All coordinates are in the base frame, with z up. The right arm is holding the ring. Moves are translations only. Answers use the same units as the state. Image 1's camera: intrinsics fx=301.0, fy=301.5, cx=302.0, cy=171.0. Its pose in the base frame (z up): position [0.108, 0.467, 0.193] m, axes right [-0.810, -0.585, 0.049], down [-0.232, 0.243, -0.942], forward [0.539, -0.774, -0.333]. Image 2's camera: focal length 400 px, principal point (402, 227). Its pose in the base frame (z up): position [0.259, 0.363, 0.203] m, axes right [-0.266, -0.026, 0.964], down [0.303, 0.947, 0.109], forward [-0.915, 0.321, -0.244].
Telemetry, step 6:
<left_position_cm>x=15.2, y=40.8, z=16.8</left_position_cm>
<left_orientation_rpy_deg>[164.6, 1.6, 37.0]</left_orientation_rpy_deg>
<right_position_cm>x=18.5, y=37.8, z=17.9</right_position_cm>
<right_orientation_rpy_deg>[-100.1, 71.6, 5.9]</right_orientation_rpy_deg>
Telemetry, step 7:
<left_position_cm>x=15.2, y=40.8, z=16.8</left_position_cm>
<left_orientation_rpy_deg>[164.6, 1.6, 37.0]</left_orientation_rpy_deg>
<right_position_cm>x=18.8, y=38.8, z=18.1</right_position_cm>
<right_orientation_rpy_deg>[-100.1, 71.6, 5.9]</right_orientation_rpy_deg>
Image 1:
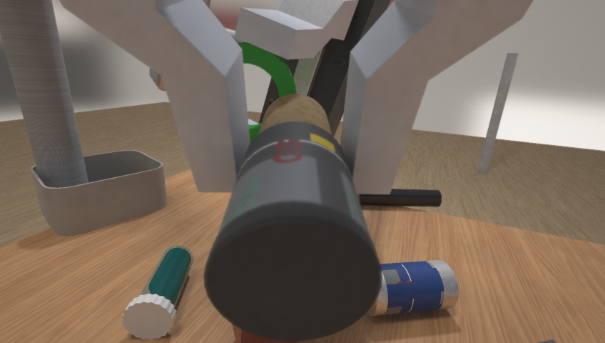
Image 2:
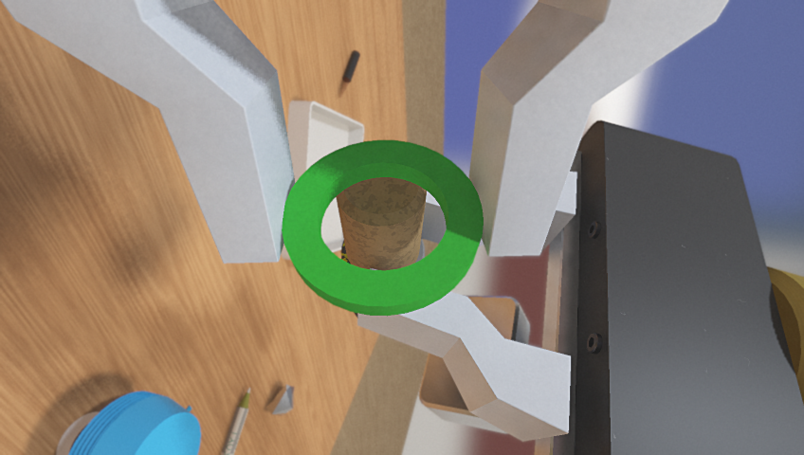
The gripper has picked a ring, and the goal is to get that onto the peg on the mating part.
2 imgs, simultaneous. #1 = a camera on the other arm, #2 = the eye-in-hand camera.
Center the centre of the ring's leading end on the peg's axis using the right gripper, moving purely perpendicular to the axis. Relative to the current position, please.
x=-1.4, y=-1.2, z=-0.5
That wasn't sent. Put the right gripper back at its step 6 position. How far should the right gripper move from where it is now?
x=-0.3, y=-1.0, z=-0.2
